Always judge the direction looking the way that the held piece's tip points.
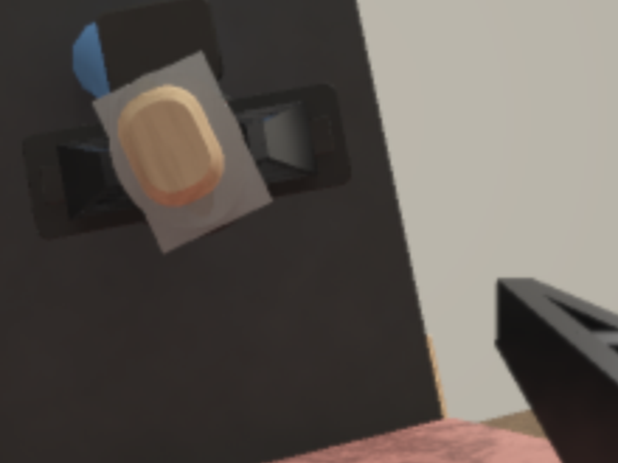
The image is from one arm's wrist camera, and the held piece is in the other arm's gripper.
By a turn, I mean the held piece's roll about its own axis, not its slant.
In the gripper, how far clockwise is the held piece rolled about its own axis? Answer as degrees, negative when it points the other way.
15.0
